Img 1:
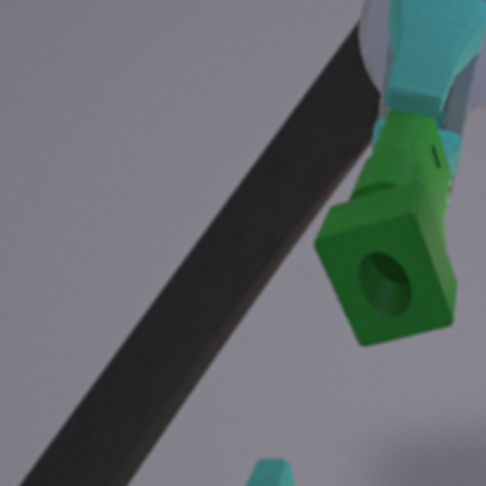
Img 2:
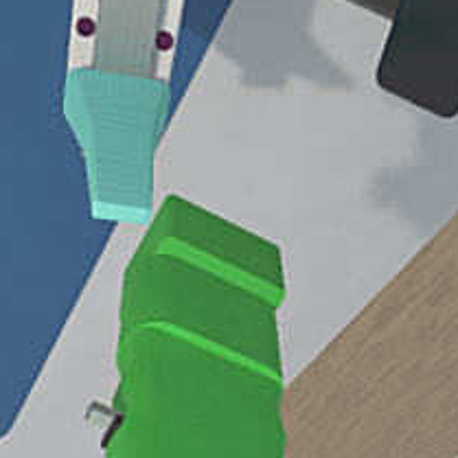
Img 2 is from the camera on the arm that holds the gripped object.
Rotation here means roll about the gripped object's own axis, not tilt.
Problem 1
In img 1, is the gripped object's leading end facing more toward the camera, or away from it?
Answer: Toward
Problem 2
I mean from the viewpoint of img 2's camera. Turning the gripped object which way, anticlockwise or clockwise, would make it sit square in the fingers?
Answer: Anticlockwise
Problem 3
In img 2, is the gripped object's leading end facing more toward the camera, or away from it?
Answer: Away
